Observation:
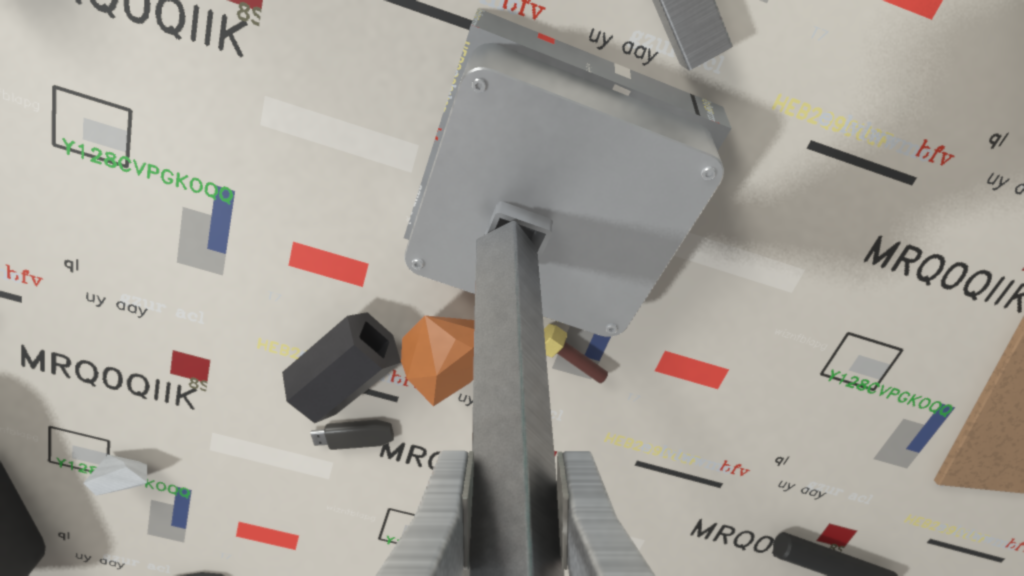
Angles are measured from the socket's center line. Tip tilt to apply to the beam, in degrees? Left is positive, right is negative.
-6.4°
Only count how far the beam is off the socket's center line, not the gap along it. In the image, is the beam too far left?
Yes
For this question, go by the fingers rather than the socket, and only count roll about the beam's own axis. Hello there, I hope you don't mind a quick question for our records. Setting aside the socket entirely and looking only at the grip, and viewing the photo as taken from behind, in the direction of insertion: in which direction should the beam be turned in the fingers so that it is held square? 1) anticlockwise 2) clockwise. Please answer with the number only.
2
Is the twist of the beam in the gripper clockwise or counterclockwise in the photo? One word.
counterclockwise
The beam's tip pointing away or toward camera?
toward
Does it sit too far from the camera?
No.
